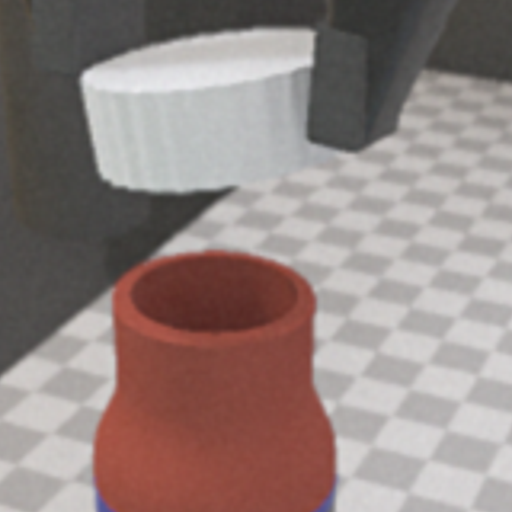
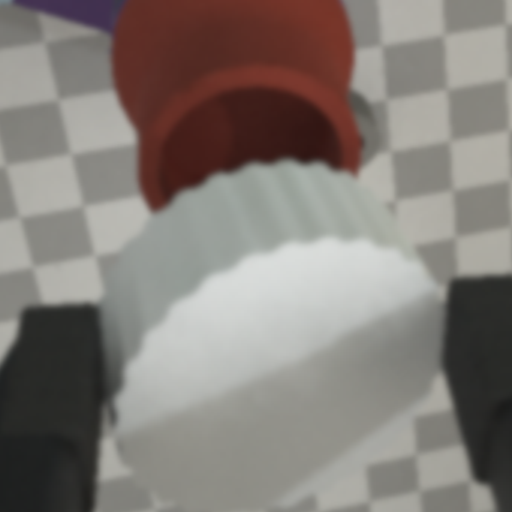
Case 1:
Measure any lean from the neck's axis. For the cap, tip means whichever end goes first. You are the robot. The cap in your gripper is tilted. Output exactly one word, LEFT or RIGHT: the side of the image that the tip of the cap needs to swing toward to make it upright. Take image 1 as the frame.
LEFT
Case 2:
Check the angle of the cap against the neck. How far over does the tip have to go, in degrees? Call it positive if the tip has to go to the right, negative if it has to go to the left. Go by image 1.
-9°
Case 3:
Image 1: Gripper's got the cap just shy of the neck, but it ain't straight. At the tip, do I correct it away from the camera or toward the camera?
Away
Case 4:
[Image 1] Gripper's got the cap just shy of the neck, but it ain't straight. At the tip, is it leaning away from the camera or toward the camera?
Toward
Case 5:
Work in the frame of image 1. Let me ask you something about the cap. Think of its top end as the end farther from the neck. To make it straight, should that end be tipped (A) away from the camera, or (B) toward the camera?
B
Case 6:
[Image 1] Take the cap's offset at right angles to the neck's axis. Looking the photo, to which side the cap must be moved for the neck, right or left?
Left
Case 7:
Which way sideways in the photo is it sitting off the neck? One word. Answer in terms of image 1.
right
